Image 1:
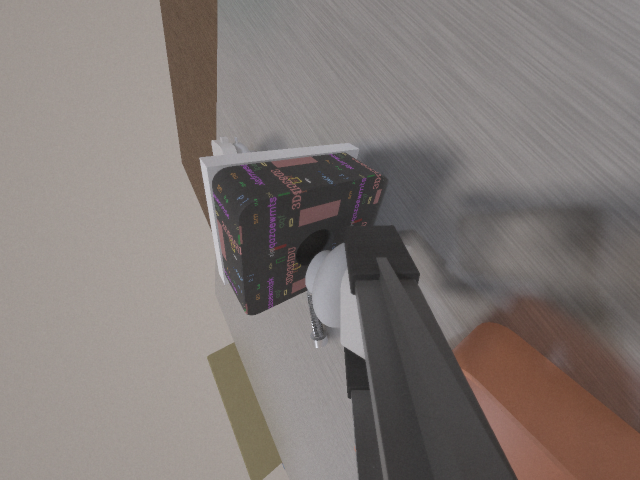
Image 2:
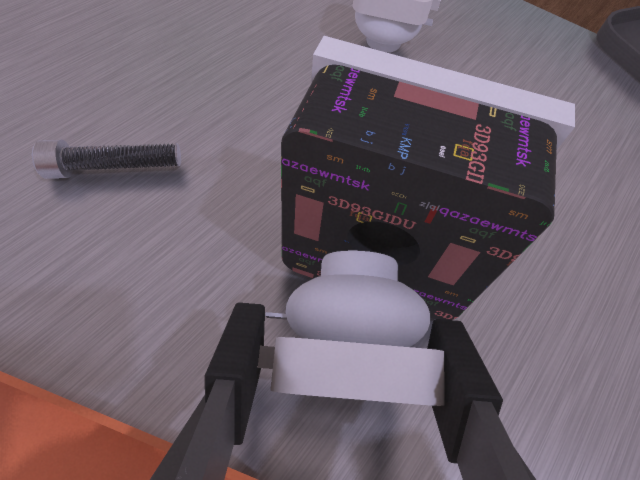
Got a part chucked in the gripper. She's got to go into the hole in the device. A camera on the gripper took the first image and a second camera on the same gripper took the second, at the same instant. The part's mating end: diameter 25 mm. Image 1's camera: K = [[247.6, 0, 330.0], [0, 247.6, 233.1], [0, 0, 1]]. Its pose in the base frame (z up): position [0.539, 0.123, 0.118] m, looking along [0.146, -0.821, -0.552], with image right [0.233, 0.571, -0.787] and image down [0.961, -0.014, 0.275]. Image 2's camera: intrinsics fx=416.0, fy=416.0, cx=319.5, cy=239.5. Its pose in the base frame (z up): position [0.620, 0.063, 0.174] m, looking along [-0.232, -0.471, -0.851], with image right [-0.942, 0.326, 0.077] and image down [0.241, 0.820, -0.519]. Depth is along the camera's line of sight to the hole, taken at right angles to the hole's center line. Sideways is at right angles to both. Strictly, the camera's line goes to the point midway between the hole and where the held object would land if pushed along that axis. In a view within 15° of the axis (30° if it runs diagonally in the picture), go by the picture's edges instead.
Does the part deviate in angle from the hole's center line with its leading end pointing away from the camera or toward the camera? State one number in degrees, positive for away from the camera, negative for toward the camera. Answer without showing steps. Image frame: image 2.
-16
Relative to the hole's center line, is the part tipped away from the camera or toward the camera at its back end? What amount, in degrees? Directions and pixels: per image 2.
16° away
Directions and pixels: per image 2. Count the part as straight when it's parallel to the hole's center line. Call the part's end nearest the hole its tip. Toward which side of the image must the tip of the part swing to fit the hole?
Right
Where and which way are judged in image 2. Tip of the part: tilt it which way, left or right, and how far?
14° to the right
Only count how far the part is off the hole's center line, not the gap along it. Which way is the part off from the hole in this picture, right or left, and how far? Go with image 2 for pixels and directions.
Left, 5.9 mm
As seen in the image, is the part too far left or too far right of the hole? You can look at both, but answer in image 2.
Too far left
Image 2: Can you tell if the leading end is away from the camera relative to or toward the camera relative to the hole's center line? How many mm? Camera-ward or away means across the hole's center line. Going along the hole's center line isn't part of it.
4.3 mm toward
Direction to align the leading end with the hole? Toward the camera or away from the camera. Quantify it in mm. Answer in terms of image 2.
4.3 mm away
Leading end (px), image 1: (319, 271)
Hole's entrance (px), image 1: (315, 248)
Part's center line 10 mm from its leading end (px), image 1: (334, 277)
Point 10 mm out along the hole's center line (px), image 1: (325, 259)
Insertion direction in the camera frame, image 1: [-0.59, -0.57, 0.56]
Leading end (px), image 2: (359, 260)
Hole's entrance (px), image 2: (382, 244)
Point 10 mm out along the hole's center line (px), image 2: (375, 268)
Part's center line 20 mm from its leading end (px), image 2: (356, 321)
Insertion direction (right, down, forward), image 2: [0.32, -0.80, 0.51]
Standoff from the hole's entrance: 11.4 mm
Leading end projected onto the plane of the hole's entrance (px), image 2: (368, 233)
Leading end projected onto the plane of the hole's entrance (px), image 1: (308, 257)
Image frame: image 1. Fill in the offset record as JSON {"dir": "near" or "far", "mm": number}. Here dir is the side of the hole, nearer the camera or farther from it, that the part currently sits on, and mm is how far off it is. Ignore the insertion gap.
{"dir": "far", "mm": 2.7}
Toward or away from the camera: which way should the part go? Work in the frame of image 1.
Toward the camera
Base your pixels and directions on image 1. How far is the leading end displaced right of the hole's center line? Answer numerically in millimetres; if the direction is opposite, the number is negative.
-6.8
